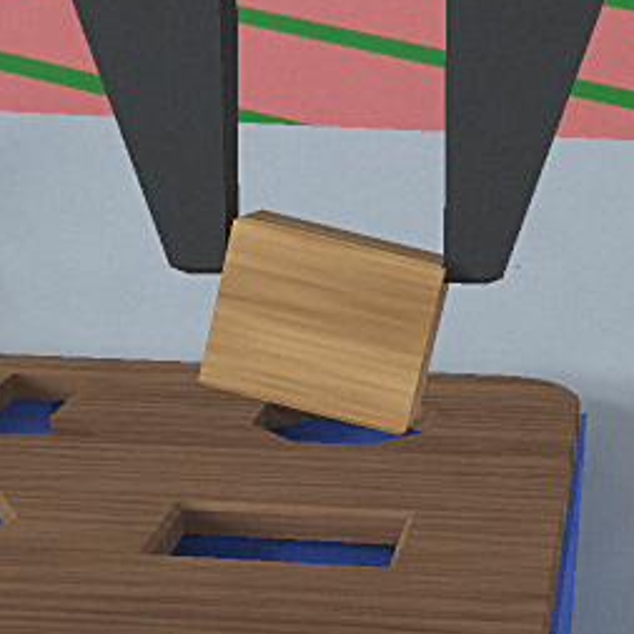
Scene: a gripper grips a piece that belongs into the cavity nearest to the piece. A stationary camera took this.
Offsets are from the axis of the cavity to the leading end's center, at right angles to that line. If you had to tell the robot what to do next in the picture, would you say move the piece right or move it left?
I'd say move it left.
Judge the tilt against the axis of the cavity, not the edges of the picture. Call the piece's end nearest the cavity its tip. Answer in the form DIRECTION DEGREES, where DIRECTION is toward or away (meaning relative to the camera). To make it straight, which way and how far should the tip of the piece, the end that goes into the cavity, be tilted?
away 5
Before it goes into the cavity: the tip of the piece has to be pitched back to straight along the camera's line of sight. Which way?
Away from the lens
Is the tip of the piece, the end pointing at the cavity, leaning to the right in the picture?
No
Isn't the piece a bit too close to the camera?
No
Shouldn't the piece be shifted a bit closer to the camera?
Yes
